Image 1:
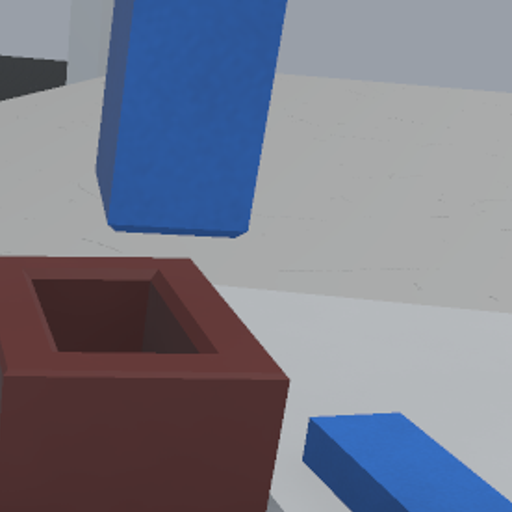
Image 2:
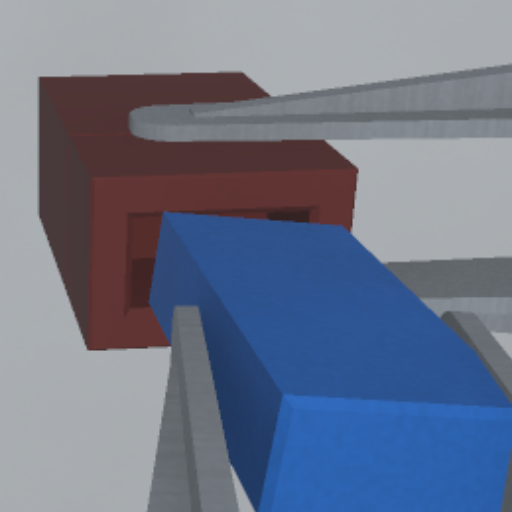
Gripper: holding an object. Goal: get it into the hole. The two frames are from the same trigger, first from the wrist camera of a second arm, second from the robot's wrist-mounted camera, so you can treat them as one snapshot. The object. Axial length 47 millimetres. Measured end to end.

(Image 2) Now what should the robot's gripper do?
Turn the object 7 deg counterclockwise, as seen from its rear end. Shift the object 3.6 mm down in the image. Then push it straight in.
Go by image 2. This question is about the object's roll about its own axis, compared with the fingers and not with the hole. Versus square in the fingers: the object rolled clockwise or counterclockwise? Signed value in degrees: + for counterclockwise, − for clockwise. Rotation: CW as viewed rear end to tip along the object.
-6
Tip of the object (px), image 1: [162, 206]
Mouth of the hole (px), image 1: [110, 306]
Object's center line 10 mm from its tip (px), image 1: [179, 88]
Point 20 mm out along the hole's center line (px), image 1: [134, 78]
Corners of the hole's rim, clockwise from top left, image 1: [31, 270], [151, 271], [205, 350], [61, 348]
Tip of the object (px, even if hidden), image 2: [243, 262]
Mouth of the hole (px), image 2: [221, 262]
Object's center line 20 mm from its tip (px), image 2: [295, 331]
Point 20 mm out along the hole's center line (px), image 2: [268, 329]
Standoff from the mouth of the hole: 9.2 mm
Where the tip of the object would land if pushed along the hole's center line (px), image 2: [223, 234]
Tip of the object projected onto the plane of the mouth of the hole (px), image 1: [150, 306]
